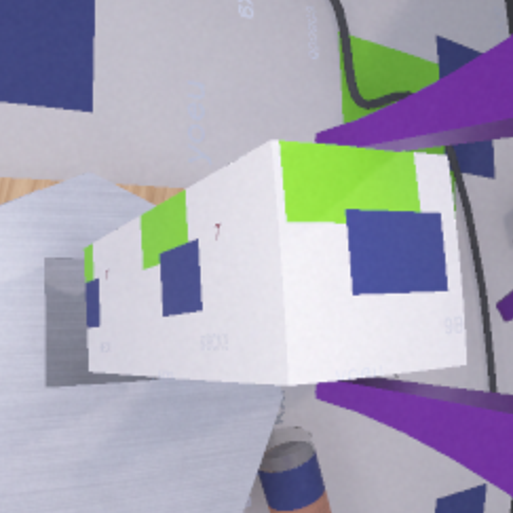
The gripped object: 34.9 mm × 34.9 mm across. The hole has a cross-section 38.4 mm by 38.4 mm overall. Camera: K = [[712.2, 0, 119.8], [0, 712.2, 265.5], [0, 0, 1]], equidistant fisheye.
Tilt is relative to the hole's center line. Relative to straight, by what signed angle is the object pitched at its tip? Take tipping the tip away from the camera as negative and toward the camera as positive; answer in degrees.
-9°
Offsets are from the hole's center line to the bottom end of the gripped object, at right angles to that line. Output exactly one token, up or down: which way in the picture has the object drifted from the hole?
up
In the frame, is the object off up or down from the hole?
up
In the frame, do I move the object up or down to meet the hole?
down
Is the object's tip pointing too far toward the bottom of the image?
Yes
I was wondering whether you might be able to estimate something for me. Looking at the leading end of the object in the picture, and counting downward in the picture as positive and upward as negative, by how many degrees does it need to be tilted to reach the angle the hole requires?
-5°
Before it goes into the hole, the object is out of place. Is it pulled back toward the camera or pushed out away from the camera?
Pushed out
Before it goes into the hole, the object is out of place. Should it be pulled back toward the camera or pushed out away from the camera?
Pulled back
